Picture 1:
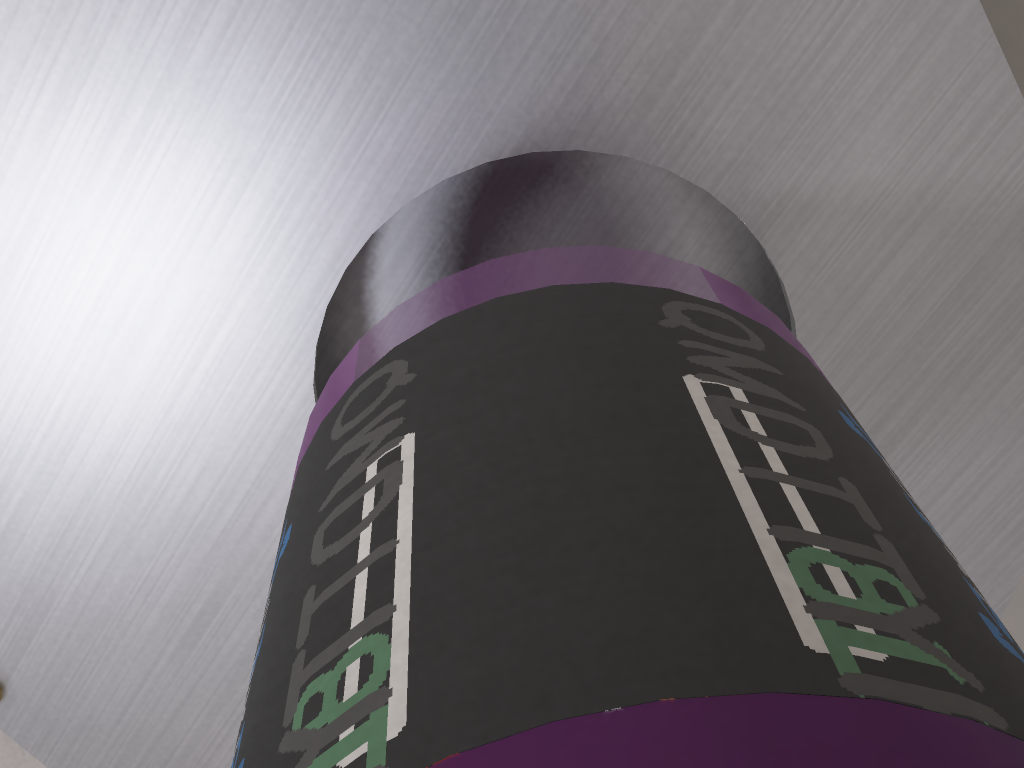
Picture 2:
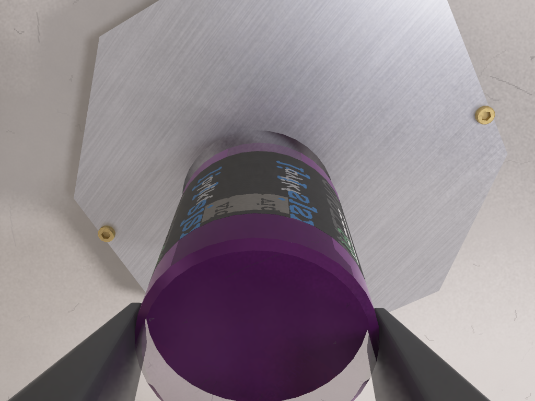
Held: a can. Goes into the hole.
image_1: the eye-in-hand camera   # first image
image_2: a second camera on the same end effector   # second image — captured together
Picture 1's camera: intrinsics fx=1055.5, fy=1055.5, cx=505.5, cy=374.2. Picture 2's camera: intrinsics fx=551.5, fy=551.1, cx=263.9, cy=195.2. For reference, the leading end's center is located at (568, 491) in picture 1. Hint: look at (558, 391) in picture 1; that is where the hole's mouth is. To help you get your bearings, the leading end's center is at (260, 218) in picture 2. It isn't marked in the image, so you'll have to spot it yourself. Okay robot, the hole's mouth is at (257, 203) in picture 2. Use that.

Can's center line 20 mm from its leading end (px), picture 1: (594, 615)
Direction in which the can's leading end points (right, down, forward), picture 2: [0.00, -0.38, 0.93]
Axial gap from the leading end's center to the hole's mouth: 18.4 mm
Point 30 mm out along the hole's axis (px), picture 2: (256, 241)
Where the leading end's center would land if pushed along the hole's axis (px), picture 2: (260, 196)
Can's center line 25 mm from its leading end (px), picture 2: (259, 252)
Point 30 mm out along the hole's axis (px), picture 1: (590, 530)

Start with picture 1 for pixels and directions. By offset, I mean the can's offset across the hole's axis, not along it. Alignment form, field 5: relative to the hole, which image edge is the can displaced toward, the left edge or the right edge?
Left edge

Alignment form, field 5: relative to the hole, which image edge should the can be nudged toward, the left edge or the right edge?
Right edge

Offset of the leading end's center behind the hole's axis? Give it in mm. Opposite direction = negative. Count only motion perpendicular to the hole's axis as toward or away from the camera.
2.6
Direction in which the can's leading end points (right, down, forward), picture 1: [-0.06, -0.46, 0.89]

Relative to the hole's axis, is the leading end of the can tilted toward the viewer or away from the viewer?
Toward

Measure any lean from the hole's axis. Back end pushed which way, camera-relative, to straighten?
Toward the camera.
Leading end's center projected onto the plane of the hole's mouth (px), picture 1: (551, 411)

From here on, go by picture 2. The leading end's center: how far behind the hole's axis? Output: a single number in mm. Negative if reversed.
-2.7

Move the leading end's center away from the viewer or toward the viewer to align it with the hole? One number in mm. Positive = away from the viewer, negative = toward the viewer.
2.7
